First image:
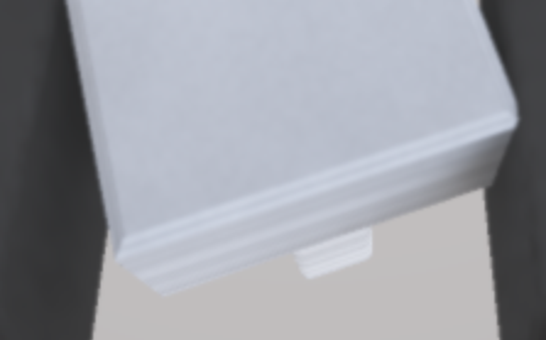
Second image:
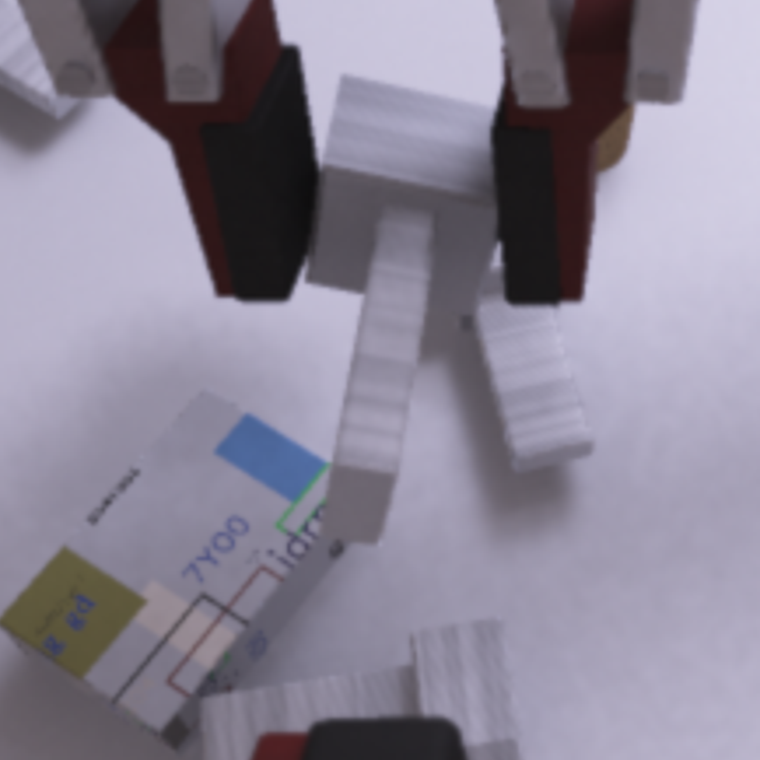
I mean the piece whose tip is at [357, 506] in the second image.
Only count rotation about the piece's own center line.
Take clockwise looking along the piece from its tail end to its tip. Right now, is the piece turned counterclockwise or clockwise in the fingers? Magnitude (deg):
16.5° counterclockwise

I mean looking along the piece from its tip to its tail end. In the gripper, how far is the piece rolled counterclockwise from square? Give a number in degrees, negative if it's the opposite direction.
-16.5

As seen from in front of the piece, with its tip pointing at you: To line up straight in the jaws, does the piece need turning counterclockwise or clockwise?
Counterclockwise

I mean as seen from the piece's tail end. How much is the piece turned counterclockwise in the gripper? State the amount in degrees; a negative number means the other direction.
16.5
